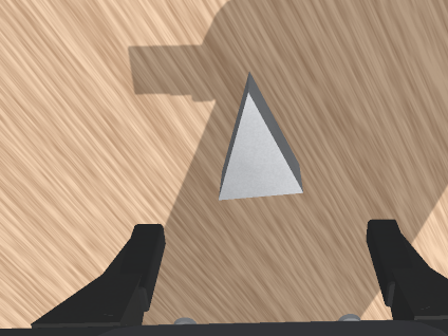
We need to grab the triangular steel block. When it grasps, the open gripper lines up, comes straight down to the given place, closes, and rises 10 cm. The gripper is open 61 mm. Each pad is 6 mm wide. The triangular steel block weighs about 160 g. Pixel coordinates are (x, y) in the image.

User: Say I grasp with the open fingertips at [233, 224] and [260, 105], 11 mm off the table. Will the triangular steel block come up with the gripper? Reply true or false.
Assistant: false
